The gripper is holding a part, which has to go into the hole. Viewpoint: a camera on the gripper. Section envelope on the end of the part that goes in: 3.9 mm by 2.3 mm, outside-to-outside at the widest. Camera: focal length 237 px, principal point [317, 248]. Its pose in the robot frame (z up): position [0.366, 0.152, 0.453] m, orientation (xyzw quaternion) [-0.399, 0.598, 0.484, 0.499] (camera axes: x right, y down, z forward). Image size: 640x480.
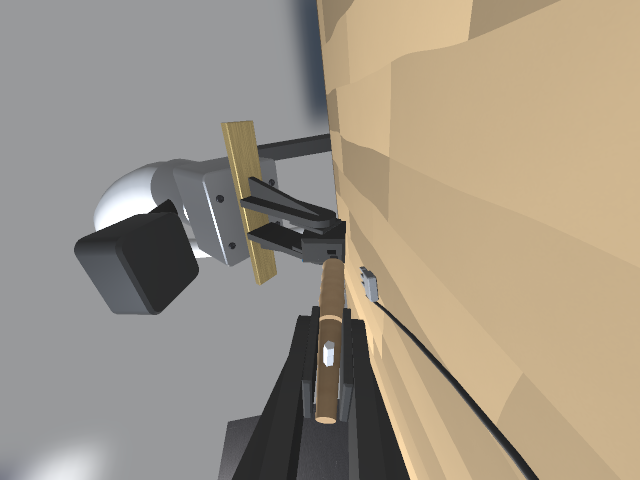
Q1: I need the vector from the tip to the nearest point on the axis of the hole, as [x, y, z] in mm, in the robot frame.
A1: [-0.4, 0.9, 1.6]
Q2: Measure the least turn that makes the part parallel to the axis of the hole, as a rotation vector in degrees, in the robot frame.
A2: [-1, 1, 1]
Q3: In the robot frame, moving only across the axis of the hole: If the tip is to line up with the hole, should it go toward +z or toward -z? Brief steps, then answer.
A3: Move to the right ≈ -1.5 mm, along [-0.30, -0.04, -0.95]
Move away from the viewer ≈ 1.2 mm, along [-0.70, 0.69, 0.19]
z: -1.5 × -0.95 + 1.2 × 0.19 = 1.7 mm
=> +z
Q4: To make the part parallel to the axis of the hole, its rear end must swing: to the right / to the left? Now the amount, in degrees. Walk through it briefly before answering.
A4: Tip at [334, 256]
50 mm back along its center line: [329, 347]
If it were straight, that would be at [325, 346]
The difference has a component of 4.1 px to the right
At about 3.3 px/mm, that's 4.1 / 3.3 = 1.2 mm
Its rear end leans asin(1.2 / 50) = 1° that way, so its tip points to the left
=> 1° left
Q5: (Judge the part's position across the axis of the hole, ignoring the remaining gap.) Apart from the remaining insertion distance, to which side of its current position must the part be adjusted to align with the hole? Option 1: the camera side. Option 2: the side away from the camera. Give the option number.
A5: 2
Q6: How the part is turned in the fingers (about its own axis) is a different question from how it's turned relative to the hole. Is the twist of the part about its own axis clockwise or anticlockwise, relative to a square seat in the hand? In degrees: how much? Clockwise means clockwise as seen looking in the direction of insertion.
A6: Unclear from this view: somewhere between 19° clockwise and 17° anticlockwise. I'd look again from closer, or from another side.
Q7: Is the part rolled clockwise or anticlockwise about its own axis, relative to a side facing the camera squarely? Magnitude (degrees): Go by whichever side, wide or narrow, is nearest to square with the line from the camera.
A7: Can't tell exactly from this view: somewhere between 4° clockwise and 32° anticlockwise. I'd look again from closer, or from another side.
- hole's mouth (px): [331, 252]
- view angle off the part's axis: 34°
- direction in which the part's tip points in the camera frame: [0.09, -0.53, 0.85]
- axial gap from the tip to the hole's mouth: 5.7 mm
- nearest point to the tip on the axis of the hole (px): [330, 258]
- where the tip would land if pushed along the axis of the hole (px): [334, 250]
